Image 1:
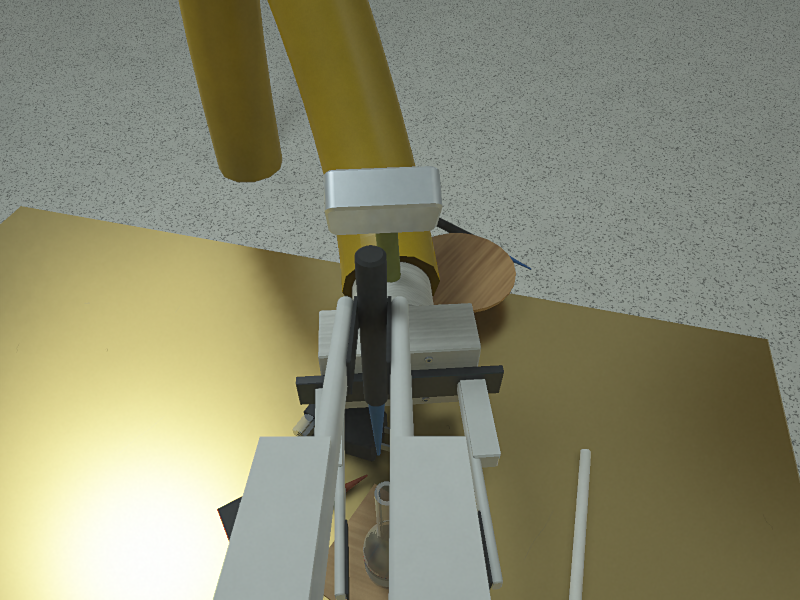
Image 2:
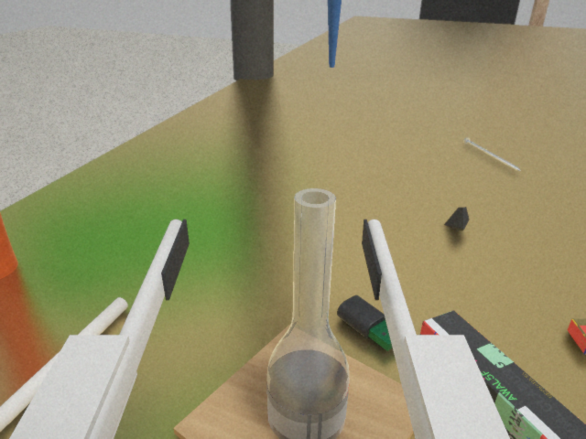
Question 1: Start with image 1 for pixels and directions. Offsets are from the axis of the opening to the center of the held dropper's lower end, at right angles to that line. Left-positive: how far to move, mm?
-2.8 mm

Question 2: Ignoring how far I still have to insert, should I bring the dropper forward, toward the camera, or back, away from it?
I should bring it forward.
